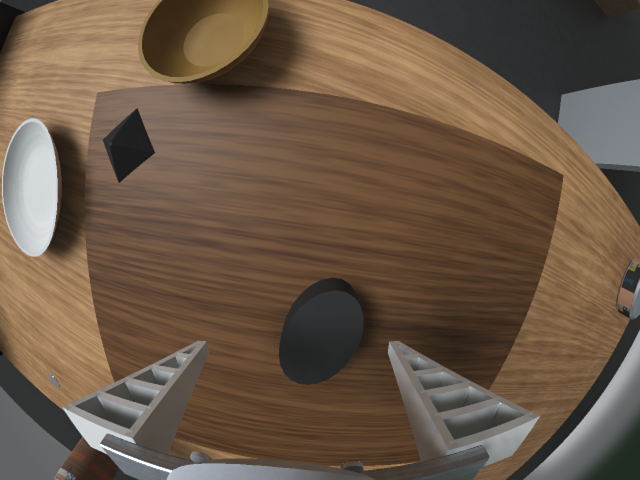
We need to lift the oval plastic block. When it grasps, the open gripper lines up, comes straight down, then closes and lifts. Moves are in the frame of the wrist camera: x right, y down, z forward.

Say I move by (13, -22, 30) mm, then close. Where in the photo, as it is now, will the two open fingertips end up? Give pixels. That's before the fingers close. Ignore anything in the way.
(245, 295) and (398, 292)

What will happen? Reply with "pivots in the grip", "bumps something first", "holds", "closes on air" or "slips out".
closes on air

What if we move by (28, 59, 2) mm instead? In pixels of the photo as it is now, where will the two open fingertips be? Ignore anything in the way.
(270, 437) and (424, 427)

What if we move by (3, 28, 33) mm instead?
(236, 367) and (376, 367)
